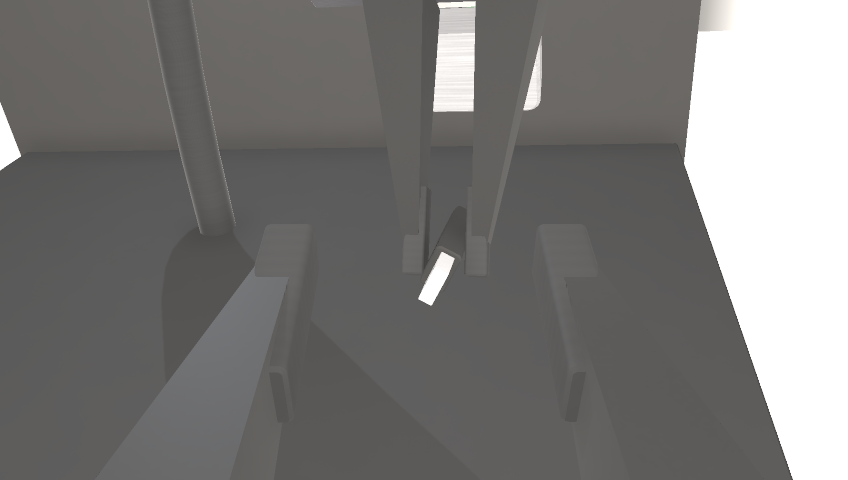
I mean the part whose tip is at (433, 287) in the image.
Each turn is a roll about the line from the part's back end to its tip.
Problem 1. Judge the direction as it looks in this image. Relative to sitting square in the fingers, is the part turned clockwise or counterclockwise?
clockwise

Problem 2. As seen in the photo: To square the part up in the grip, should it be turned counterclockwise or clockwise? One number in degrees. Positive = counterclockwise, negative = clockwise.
+28

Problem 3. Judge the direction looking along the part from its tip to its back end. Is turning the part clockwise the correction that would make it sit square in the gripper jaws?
no

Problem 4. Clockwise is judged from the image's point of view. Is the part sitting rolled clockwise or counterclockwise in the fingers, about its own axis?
clockwise

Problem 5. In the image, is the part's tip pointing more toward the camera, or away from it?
toward
